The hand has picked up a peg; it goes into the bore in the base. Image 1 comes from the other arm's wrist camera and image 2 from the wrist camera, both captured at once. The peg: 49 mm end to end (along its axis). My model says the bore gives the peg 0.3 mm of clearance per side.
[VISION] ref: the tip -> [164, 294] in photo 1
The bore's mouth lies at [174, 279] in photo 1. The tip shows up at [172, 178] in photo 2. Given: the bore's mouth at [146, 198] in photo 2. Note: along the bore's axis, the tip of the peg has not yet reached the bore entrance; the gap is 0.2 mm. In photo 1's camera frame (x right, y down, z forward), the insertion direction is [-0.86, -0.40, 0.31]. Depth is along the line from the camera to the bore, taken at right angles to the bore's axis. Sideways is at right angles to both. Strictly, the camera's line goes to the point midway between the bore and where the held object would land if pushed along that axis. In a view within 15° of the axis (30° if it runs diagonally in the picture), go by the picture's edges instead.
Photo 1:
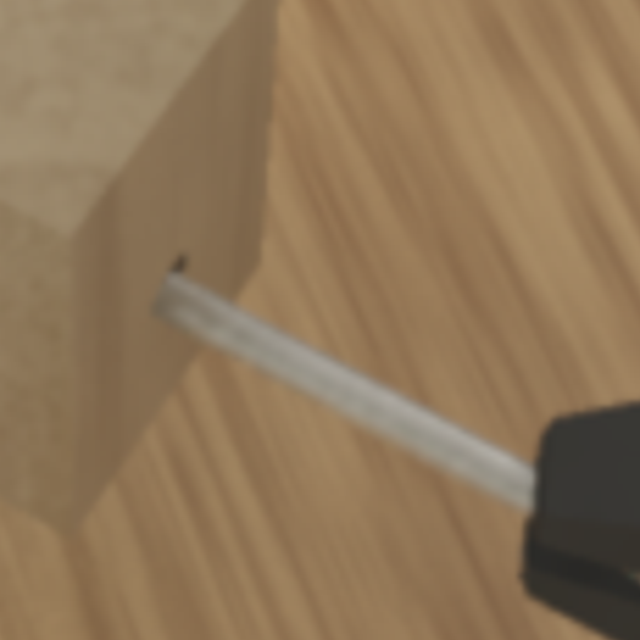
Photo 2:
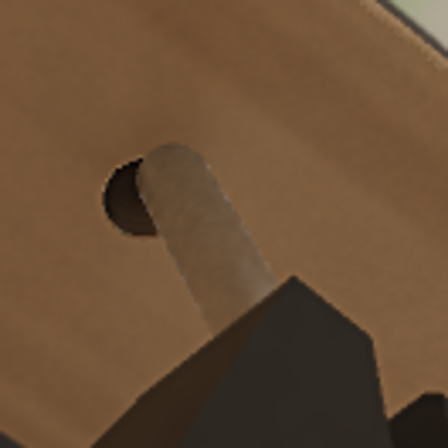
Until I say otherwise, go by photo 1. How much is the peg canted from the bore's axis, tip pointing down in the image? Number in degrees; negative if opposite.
-0.4
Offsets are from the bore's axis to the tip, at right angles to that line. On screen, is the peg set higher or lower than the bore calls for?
lower
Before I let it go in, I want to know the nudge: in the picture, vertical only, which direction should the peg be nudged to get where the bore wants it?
Up
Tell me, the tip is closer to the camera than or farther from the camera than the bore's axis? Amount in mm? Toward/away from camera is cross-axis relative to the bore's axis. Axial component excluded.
Closer, 1.2 mm
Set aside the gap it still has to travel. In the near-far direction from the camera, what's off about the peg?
It's too near the camera.
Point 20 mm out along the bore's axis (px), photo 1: [380, 388]
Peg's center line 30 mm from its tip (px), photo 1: [477, 463]
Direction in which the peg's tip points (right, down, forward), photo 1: [-0.86, -0.40, 0.31]
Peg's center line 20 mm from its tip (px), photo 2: [241, 301]
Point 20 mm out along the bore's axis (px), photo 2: [206, 327]
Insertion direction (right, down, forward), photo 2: [-0.28, -0.35, 0.90]
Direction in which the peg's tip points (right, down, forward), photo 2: [-0.28, -0.34, 0.90]
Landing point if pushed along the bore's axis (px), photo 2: [172, 177]
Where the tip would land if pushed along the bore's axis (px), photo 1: [162, 293]
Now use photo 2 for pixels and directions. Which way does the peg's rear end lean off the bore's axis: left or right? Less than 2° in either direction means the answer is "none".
none
